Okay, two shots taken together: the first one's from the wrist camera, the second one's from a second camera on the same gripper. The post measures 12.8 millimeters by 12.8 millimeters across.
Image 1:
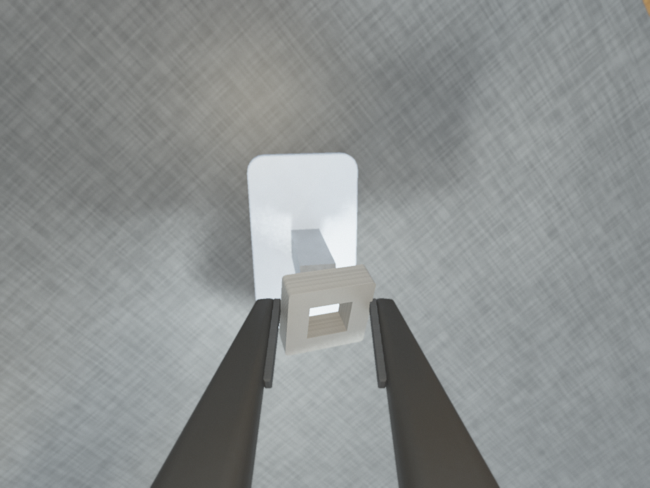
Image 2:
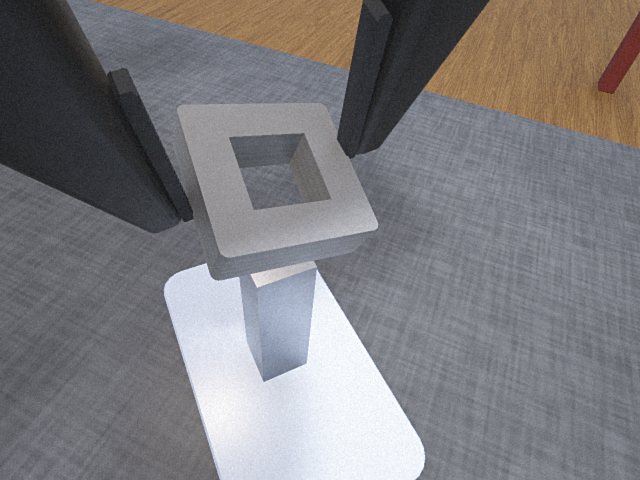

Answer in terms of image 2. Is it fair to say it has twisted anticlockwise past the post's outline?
No
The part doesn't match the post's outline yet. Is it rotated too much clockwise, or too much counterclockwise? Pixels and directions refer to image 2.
It's rotated too much clockwise.
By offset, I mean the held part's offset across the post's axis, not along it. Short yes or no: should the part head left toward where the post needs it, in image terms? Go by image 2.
No
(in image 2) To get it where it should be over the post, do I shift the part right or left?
right
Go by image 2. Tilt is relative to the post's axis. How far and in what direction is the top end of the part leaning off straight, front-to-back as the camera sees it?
15° toward the camera
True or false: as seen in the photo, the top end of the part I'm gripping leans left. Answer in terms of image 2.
False
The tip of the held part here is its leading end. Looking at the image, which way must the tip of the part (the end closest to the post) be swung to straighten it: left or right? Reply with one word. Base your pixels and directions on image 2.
right
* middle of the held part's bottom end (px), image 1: (320, 300)
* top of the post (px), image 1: (318, 281)
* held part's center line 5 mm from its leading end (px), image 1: (325, 311)
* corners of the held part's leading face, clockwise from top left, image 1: (281, 274), (365, 263), (353, 321), (278, 334)
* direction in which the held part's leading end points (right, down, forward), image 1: [-0.31, -0.60, 0.74]
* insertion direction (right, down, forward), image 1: [-0.15, -0.32, 0.93]
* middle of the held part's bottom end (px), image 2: (266, 198)
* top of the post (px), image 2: (275, 253)
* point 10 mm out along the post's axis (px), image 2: (274, 219)
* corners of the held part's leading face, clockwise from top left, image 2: (171, 141), (307, 134), (357, 251), (211, 283)
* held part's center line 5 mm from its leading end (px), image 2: (274, 182)
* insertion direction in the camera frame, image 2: [-0.07, 0.67, 0.74]
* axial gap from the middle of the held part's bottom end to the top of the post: 15 mm
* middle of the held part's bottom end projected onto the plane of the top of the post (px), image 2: (268, 254)
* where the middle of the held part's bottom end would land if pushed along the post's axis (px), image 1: (314, 280)
